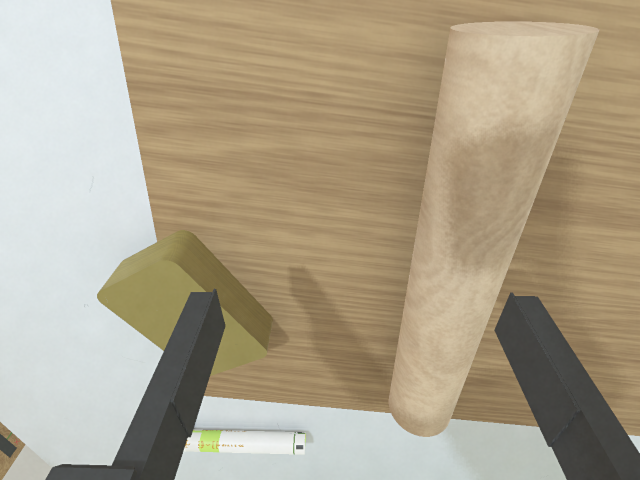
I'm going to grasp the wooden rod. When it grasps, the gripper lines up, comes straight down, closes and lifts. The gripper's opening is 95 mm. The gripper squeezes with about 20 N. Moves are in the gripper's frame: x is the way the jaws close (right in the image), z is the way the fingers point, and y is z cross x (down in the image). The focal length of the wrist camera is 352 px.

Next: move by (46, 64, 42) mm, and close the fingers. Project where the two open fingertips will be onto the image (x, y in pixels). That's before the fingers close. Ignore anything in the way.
(345, 332) and (522, 335)

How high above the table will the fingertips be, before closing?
17 mm

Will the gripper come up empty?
No.

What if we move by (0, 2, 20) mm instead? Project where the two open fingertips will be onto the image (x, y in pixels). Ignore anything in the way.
(235, 274) and (480, 276)

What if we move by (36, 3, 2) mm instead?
(326, 310) and (604, 314)

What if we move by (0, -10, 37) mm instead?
(238, 223) and (472, 224)
